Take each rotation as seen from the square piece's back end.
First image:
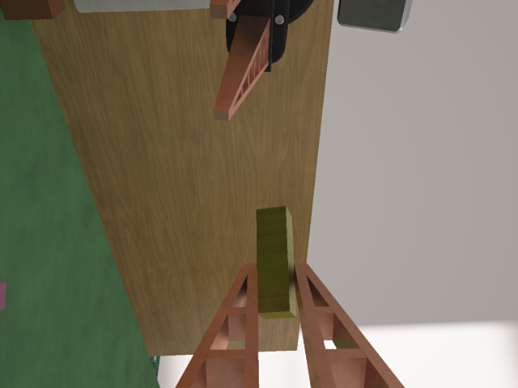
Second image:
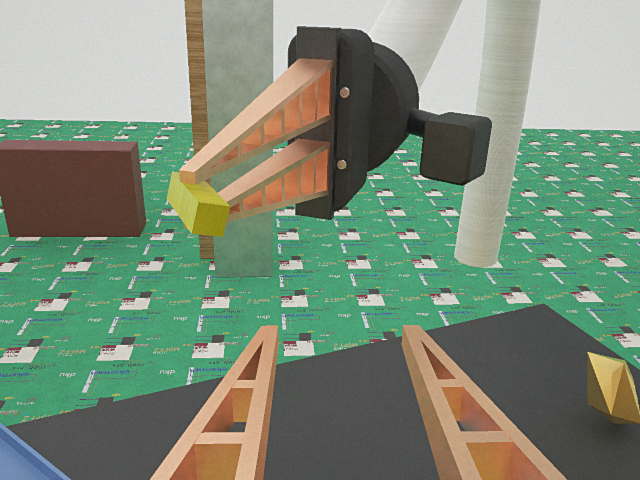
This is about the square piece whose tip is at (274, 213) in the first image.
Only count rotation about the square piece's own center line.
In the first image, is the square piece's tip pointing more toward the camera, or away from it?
away
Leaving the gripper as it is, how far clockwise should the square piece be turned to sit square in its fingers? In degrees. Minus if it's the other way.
16
